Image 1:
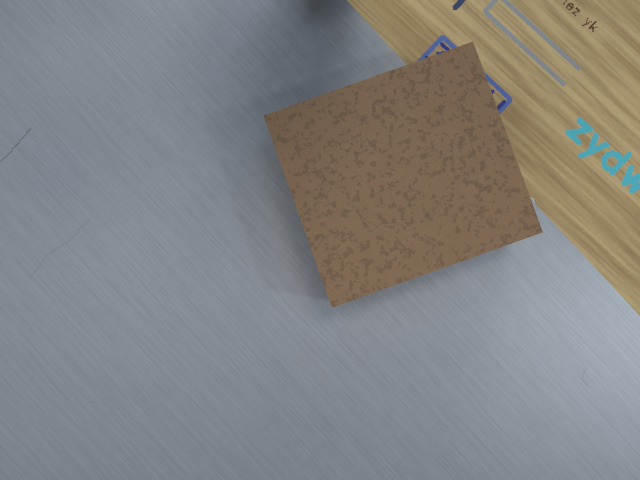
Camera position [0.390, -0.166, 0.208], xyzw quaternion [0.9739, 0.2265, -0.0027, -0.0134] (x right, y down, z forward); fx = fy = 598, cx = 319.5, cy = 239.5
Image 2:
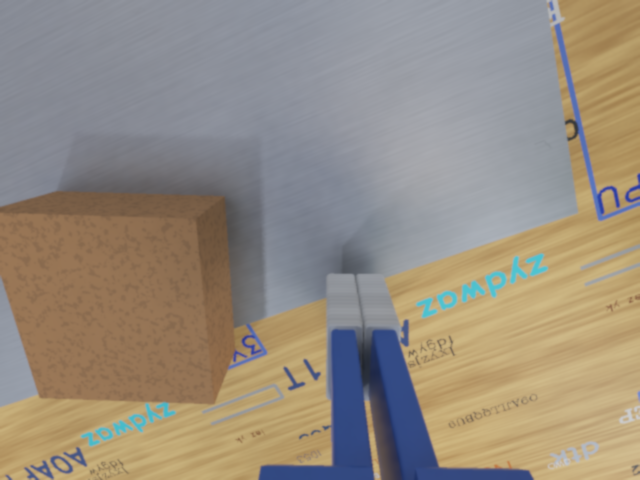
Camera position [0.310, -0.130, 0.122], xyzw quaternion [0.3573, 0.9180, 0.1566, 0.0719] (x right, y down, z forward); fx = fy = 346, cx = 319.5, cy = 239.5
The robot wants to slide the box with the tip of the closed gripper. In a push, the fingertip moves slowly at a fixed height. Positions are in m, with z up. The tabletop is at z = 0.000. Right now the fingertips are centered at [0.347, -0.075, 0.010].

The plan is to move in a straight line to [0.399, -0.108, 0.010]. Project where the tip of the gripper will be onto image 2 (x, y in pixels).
[193, 328]

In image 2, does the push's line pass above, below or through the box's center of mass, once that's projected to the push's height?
Below it

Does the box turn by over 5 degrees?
Yes

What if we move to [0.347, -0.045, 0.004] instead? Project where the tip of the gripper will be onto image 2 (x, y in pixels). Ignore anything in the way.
[400, 345]

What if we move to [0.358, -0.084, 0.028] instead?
[314, 334]
